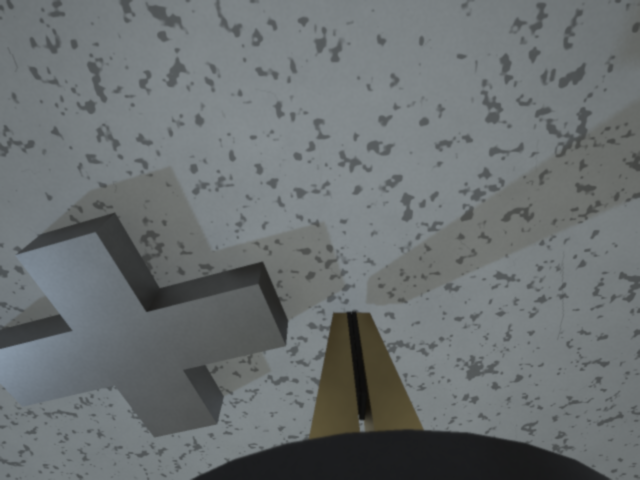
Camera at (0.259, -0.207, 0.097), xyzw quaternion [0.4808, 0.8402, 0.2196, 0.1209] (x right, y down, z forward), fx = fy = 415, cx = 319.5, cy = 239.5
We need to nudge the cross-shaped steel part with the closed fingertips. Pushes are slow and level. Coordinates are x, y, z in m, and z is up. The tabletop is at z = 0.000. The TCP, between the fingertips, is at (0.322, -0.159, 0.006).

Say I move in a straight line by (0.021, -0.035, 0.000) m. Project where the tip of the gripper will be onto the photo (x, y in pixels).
(208, 324)

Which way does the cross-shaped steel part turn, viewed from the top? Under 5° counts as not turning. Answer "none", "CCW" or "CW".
none
